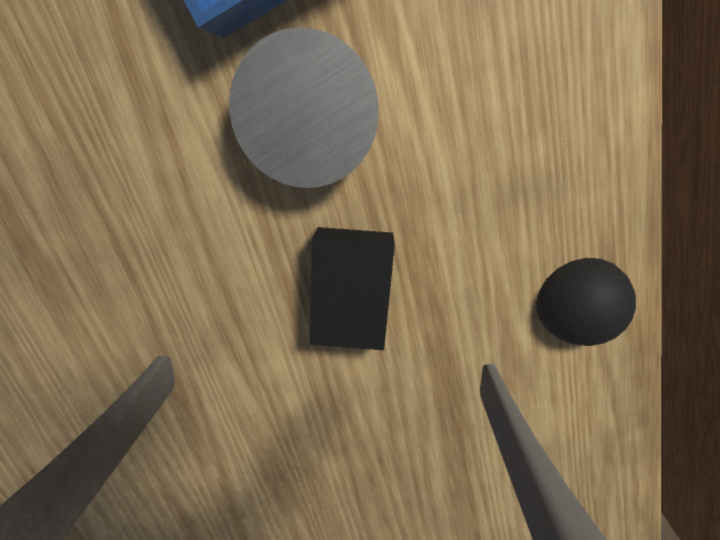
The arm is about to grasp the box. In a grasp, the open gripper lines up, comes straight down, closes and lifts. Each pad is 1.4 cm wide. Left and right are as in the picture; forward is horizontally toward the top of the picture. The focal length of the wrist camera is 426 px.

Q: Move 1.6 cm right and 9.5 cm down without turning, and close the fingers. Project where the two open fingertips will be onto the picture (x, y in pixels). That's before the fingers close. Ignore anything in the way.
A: (280, 268) and (471, 271)

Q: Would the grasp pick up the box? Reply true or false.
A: true
